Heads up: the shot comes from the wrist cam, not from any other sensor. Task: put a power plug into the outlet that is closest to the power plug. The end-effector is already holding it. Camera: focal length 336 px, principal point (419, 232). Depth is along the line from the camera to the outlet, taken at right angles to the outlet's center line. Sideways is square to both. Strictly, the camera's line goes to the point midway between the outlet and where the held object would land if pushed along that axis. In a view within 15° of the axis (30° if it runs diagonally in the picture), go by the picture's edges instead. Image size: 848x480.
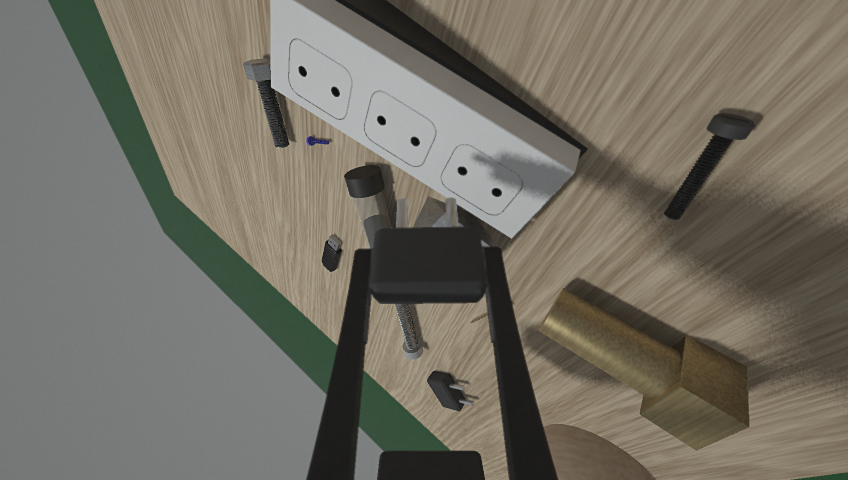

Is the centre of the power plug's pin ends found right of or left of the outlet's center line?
Left

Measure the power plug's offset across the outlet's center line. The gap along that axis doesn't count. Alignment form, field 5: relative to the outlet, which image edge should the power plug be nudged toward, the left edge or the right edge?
Right edge

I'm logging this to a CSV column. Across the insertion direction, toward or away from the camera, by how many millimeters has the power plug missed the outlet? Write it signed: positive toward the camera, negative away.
3.5

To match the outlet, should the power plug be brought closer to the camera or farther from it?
Farther

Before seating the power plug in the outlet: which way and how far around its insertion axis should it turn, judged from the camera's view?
clockwise 20°

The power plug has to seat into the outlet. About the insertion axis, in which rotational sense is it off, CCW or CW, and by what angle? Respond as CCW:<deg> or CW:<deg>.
CCW:20

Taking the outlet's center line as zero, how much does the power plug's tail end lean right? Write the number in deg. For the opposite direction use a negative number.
28

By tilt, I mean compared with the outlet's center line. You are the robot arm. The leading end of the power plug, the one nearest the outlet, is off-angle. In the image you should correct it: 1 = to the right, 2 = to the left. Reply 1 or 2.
1

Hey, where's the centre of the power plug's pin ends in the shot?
(426, 200)

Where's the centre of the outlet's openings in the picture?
(479, 181)

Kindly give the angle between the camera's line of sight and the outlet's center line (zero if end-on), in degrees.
36

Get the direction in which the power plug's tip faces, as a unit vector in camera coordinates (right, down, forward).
[0.00, -0.82, 0.57]

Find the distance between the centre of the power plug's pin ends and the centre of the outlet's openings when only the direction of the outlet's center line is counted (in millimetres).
34.1

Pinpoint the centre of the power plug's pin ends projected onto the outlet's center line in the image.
(453, 225)

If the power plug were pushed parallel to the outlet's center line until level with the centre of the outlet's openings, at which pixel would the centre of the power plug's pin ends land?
(457, 159)
